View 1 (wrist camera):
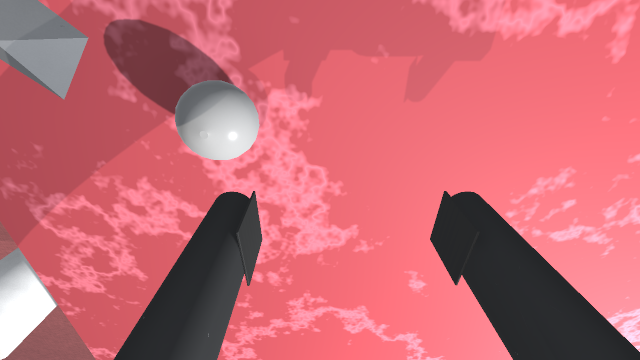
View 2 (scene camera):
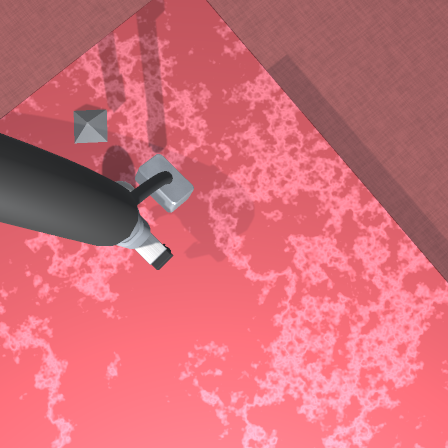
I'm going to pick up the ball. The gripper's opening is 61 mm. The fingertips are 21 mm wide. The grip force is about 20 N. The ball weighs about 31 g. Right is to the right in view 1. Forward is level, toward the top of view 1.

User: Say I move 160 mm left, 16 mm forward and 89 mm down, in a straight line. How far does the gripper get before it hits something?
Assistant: About 115 mm

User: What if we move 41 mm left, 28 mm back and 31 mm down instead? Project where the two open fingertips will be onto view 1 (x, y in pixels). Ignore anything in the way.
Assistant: [196, 221] and [317, 221]
